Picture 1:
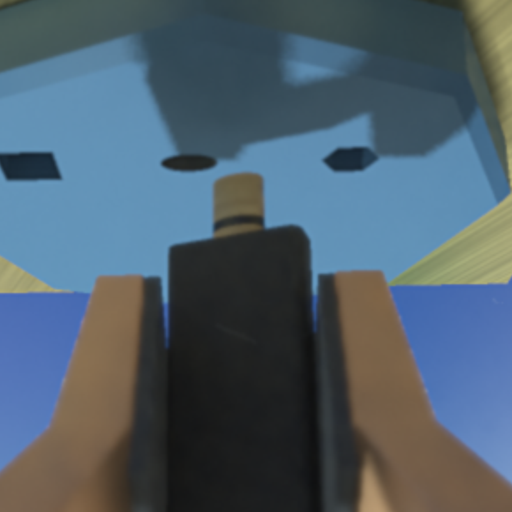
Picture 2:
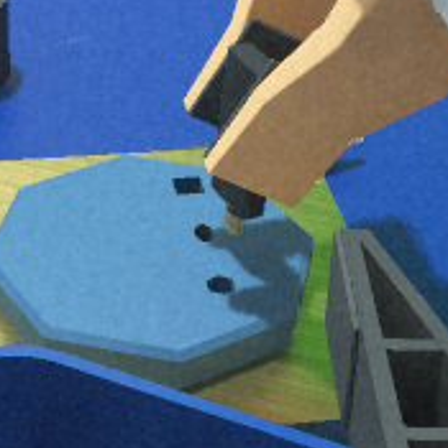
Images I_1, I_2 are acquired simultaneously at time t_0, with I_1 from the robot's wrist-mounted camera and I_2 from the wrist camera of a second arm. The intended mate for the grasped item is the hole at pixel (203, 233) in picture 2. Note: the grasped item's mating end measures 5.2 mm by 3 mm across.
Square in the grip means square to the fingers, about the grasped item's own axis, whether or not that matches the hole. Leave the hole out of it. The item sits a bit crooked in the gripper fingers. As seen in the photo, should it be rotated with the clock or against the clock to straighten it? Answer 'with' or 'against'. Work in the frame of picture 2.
with

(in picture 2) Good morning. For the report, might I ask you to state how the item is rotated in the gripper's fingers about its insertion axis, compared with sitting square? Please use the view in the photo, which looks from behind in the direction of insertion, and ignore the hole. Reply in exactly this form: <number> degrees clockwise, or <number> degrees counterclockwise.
19 degrees counterclockwise

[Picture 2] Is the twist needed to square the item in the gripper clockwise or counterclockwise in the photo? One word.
clockwise

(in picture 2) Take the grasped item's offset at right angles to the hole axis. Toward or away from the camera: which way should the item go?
Away from the camera

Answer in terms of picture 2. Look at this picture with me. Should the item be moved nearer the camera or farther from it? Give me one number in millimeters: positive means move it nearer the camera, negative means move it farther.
-3.7 mm

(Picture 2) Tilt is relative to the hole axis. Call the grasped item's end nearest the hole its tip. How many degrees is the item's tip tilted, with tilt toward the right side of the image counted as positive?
-2°

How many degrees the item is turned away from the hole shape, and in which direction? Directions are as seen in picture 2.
19° counterclockwise

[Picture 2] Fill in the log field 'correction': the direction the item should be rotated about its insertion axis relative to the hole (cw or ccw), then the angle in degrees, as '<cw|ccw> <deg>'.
cw 19

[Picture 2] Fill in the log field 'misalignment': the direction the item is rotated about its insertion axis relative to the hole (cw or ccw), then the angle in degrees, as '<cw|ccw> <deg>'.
ccw 19

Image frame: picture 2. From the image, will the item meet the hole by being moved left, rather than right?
Yes

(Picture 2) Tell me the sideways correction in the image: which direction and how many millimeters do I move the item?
Left, 5.6 mm

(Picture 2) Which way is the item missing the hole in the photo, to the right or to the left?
It's missing it to the right.
